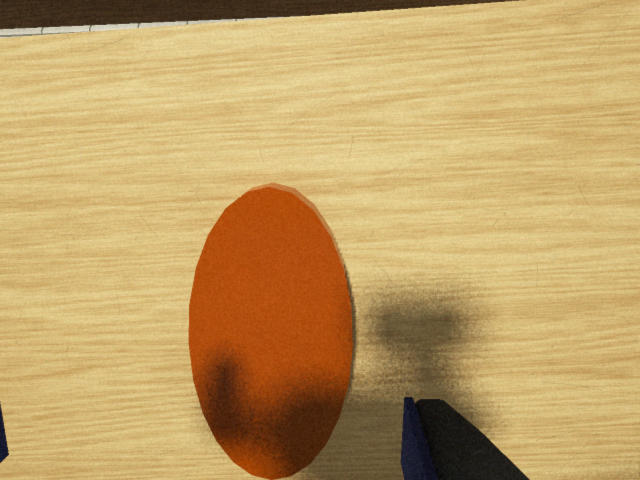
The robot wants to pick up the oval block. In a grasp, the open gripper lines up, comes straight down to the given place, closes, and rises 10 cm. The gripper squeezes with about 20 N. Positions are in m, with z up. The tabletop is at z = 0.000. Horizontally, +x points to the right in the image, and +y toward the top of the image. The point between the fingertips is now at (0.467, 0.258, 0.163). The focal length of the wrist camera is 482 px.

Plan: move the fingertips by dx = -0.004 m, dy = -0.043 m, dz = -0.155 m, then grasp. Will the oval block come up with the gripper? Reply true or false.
false

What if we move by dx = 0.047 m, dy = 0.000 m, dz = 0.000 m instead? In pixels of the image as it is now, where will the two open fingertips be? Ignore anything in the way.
(218, 424) and (621, 431)

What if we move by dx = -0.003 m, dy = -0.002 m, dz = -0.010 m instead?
(18, 404) and (381, 411)

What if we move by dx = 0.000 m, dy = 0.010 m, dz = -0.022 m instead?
(54, 335) and (391, 340)

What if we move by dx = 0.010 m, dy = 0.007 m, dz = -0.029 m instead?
(107, 335) and (424, 340)
